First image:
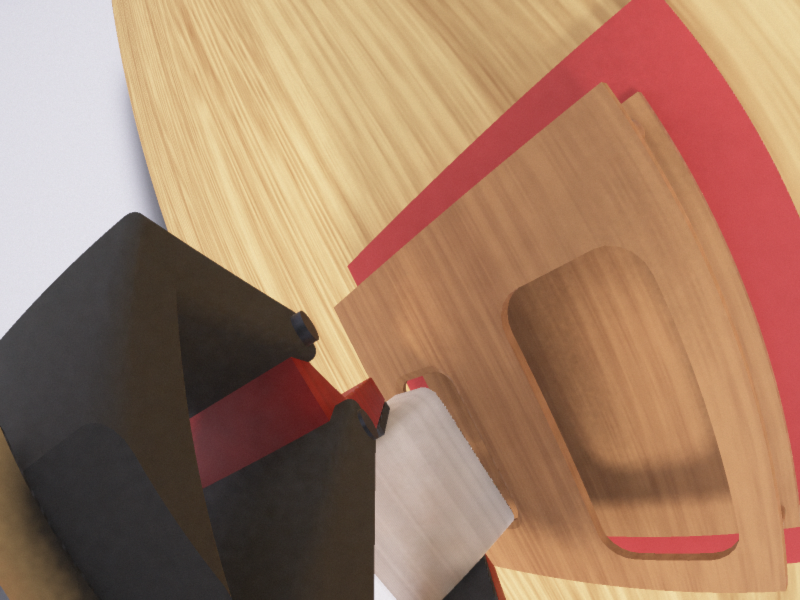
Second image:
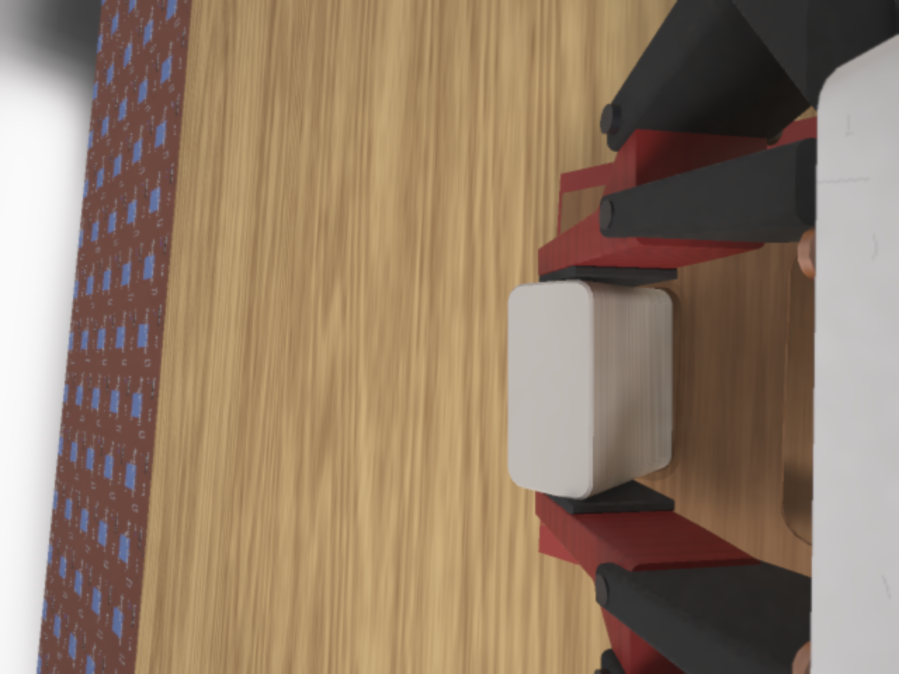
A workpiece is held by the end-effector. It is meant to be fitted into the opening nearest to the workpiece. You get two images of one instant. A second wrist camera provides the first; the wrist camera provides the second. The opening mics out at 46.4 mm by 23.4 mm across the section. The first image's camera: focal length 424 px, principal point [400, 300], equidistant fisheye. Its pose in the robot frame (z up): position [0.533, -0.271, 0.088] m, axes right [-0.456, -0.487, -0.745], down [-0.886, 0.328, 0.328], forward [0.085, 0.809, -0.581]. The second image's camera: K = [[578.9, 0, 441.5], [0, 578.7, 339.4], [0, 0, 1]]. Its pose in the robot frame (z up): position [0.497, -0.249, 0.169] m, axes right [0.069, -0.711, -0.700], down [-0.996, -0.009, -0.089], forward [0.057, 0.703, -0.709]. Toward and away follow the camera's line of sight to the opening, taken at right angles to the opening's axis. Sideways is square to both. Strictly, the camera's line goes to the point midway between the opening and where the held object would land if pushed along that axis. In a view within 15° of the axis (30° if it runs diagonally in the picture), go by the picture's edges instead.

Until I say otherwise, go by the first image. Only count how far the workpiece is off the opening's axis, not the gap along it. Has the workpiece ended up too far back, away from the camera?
No
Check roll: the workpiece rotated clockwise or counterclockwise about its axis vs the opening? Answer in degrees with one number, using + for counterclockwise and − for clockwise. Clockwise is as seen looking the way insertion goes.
0
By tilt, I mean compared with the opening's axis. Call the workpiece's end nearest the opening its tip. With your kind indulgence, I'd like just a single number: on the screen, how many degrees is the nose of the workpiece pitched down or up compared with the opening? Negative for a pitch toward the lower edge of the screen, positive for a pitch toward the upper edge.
+5°
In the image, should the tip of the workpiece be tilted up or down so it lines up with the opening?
down
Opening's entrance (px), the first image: [456, 454]
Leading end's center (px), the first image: [453, 459]
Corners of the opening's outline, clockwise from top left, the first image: [395, 385], [442, 369], [521, 524], [466, 518]
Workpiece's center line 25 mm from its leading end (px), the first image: [385, 522]
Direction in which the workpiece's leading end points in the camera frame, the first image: [0.69, -0.42, 0.59]
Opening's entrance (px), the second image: [630, 377]
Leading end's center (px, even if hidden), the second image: [631, 377]
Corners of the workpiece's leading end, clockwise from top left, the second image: [596, 294], [670, 290], [670, 468], [596, 455]
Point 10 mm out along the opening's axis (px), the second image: [611, 375]
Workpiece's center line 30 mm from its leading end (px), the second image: [566, 385]
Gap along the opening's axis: 2.3 mm
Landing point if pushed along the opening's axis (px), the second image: [636, 377]
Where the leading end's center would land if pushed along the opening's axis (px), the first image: [459, 454]
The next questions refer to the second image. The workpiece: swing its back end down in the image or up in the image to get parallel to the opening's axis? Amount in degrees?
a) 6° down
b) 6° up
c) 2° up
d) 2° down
b
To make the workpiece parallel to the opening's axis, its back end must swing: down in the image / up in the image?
Up
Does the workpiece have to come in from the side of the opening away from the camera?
No
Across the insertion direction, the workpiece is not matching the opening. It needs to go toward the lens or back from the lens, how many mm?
Back from the lens, 1.6 mm.
